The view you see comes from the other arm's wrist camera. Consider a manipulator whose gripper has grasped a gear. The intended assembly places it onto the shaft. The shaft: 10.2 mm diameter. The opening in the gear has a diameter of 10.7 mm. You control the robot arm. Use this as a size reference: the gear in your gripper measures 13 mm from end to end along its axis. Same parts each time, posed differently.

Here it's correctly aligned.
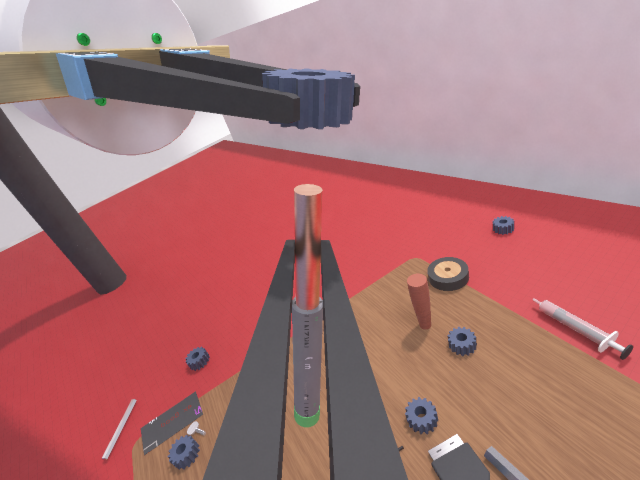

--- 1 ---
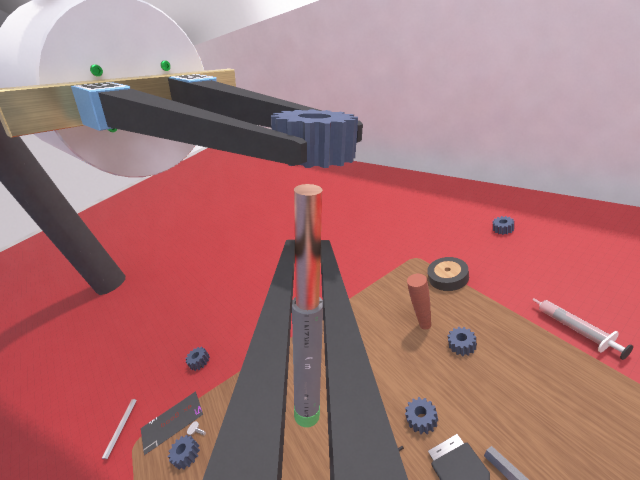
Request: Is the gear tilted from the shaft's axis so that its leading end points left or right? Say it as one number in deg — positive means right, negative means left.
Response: 0

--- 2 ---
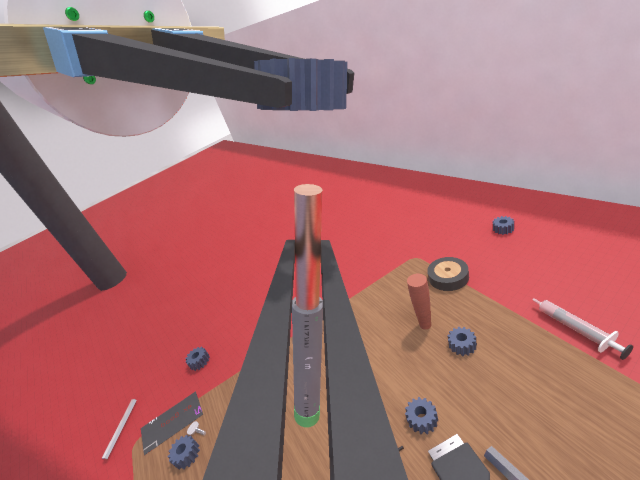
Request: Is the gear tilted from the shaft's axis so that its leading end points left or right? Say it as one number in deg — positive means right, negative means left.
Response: 1

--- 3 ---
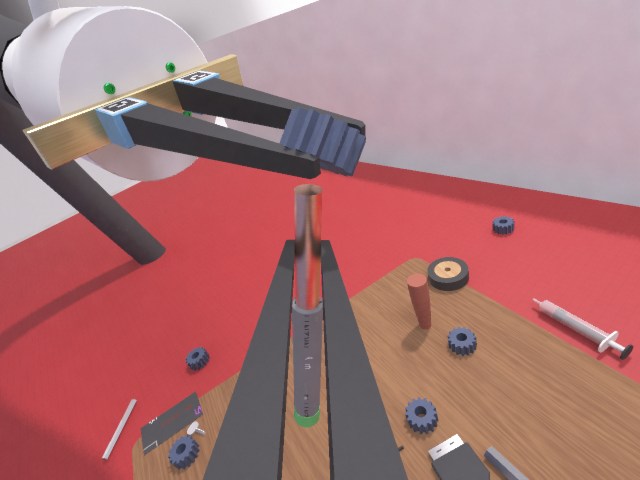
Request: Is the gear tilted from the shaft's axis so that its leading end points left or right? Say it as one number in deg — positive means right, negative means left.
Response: -20

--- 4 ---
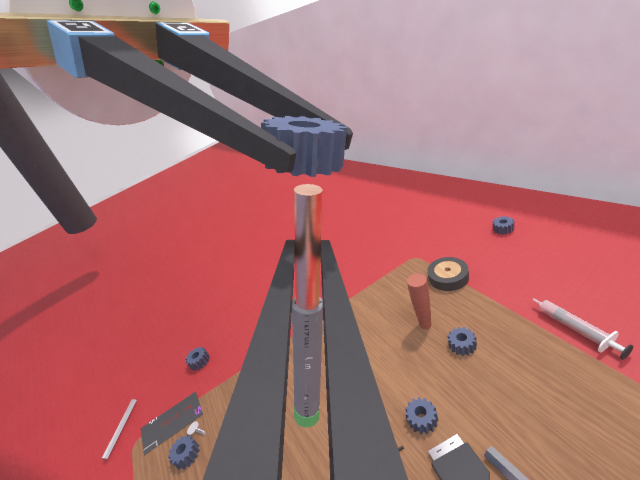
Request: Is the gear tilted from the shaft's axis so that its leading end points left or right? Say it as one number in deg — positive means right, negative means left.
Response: -3

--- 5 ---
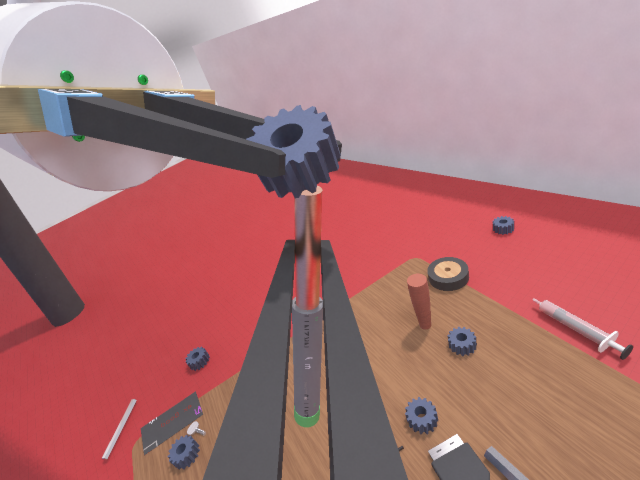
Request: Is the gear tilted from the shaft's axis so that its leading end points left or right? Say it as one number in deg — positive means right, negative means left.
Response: 18

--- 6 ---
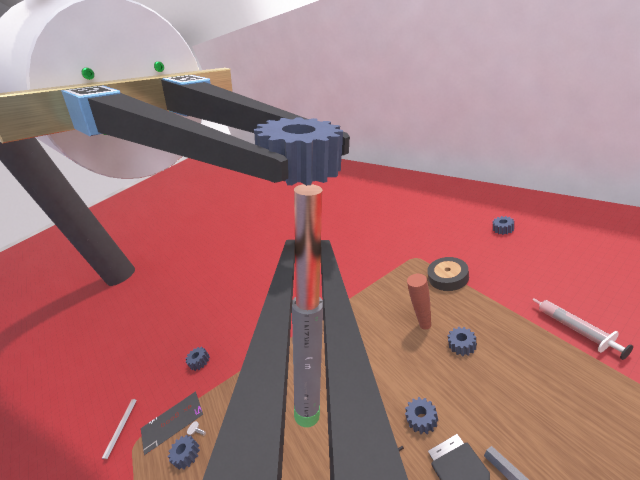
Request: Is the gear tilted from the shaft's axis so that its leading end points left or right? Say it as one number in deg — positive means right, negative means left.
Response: 0

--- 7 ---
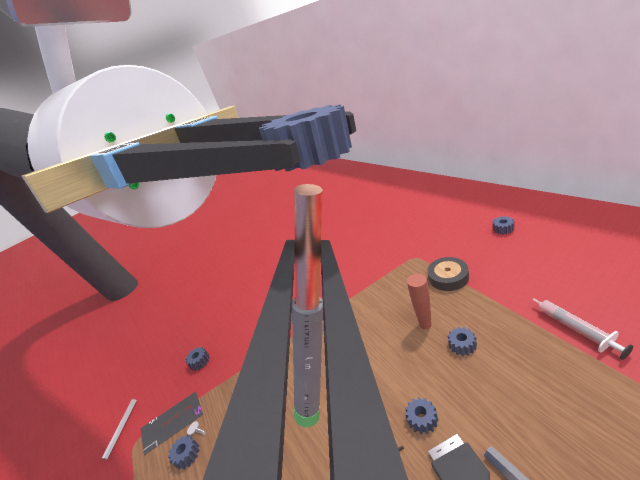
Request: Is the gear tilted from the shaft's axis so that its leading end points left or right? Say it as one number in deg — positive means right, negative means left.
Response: 15
